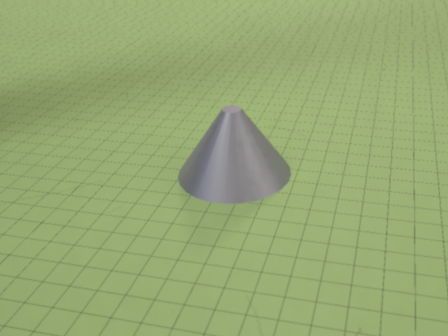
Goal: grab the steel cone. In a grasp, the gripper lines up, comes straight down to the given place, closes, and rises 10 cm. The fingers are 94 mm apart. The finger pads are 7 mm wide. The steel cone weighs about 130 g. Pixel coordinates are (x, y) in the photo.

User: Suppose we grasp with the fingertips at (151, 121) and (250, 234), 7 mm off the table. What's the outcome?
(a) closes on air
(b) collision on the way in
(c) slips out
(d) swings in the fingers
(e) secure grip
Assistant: c
